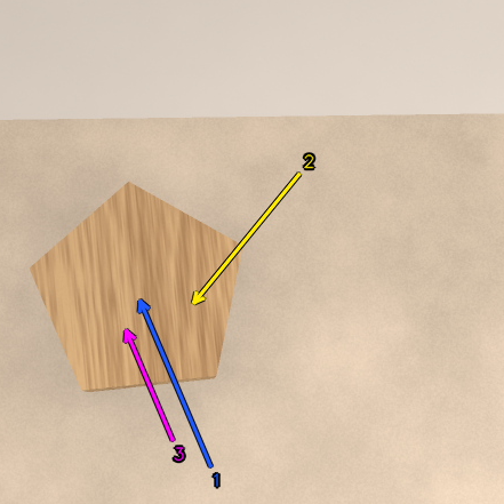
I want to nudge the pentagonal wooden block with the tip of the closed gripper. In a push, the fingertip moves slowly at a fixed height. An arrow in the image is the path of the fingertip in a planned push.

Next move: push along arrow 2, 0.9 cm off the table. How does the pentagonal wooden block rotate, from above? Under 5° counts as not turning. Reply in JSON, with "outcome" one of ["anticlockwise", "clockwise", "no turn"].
{"outcome": "clockwise"}
